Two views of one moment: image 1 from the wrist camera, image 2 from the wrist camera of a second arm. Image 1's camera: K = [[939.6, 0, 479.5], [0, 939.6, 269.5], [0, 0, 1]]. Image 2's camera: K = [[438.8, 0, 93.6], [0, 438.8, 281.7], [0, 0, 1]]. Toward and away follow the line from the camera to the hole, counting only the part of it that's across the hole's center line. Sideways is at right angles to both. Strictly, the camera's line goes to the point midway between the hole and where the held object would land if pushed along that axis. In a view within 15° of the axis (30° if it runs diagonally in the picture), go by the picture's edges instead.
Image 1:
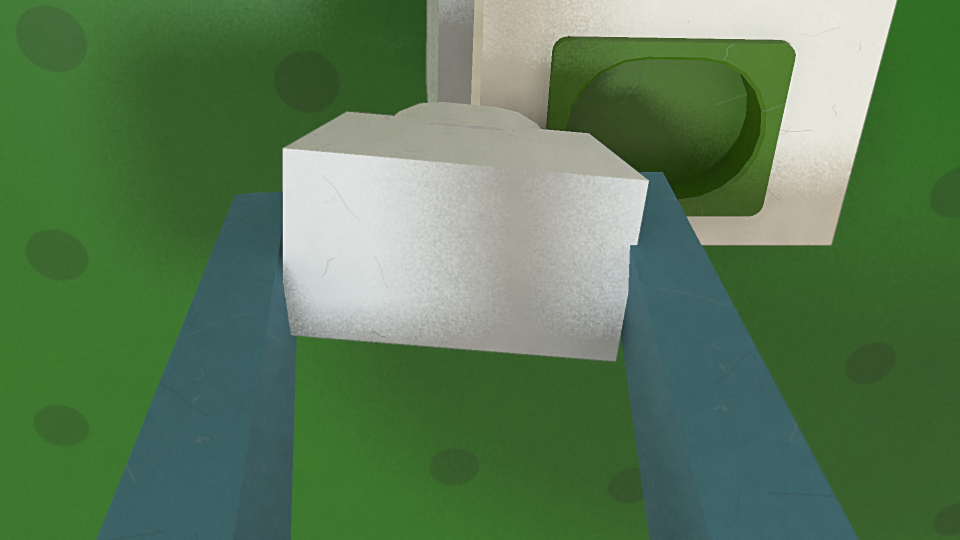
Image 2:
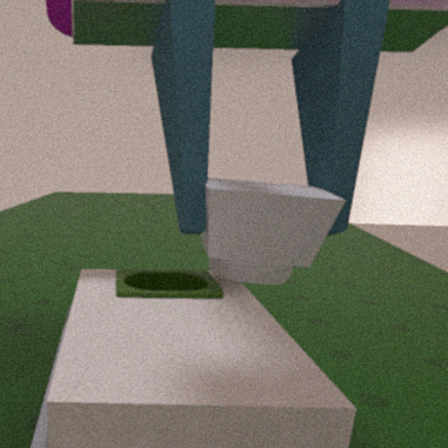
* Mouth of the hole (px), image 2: (165, 280)
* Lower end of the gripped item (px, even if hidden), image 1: (463, 169)
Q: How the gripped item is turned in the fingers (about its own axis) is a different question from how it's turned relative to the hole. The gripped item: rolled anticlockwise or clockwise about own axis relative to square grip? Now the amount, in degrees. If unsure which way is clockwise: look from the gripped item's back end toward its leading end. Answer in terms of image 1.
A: 7° clockwise
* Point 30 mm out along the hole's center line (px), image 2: (170, 181)
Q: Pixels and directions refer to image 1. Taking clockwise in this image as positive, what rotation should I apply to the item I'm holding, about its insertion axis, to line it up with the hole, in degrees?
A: -3°
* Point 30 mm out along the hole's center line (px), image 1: (733, 248)
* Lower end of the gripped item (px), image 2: (247, 273)
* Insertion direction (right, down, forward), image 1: [-0.07, -0.52, 0.85]
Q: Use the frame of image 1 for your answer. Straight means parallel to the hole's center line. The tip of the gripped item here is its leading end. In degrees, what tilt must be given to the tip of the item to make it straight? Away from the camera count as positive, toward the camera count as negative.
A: -6°
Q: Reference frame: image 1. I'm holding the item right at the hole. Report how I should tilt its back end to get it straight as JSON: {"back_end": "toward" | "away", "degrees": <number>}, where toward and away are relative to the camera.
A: {"back_end": "away", "degrees": 6}
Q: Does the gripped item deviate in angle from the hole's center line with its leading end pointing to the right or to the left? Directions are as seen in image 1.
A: Right
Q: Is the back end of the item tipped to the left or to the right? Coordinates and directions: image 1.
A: left
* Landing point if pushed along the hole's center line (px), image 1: (463, 165)
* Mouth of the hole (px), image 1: (664, 133)
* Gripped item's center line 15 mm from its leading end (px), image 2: (257, 226)
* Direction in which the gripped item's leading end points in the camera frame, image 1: [0.00, -0.45, 0.89]
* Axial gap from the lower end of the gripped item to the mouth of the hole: 1.3 mm
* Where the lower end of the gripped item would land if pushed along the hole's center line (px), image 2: (247, 276)
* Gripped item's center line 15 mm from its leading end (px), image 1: (461, 215)
